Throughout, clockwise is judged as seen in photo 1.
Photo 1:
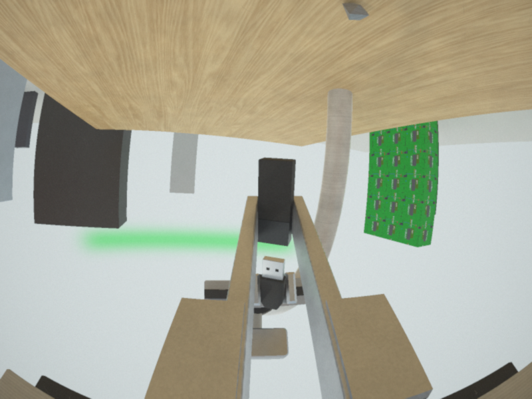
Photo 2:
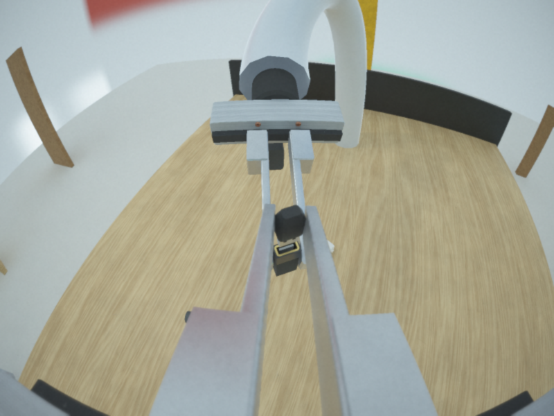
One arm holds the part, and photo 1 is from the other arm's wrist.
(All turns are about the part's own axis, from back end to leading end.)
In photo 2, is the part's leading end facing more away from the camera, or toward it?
Away
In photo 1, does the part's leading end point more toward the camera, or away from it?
Toward
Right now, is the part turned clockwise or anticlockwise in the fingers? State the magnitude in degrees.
22 degrees clockwise
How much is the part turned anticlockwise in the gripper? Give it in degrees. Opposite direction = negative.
-22
